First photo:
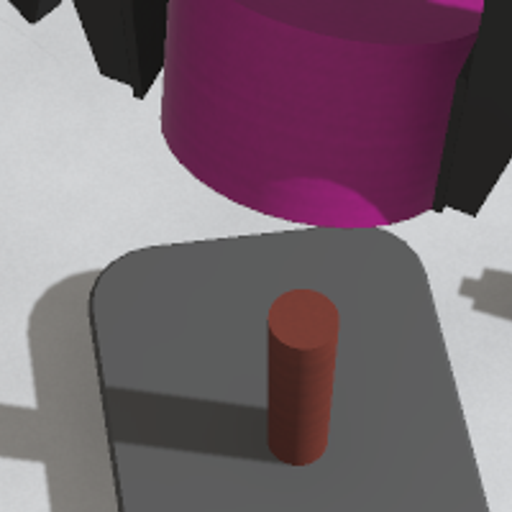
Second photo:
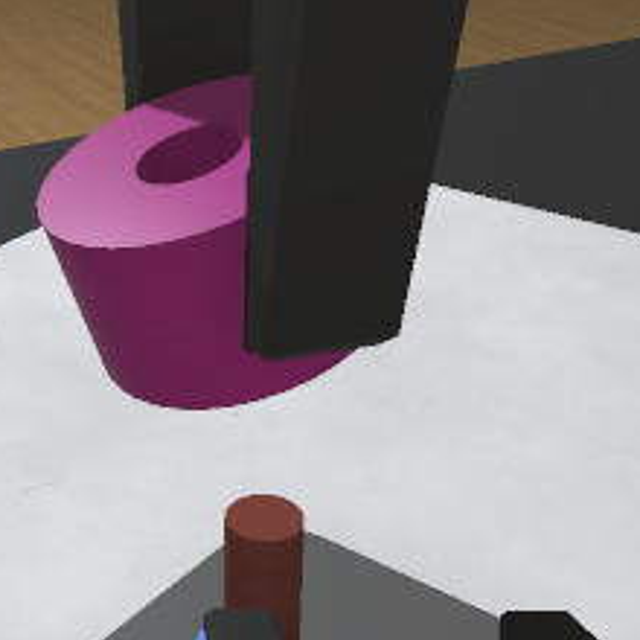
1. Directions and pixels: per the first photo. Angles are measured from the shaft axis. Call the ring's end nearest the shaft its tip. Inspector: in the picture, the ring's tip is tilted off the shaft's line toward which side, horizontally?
Left
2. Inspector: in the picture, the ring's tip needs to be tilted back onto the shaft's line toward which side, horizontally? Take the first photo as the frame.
Right
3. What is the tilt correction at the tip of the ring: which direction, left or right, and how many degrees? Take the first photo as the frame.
Right, 6°
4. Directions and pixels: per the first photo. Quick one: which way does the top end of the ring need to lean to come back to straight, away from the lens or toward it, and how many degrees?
Toward the lens, 19°
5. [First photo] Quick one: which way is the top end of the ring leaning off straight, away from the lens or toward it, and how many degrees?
Away from the lens, 19°
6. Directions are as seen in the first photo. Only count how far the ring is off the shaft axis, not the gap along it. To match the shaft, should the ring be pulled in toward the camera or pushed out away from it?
Pulled in
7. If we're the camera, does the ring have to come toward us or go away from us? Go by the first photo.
toward us
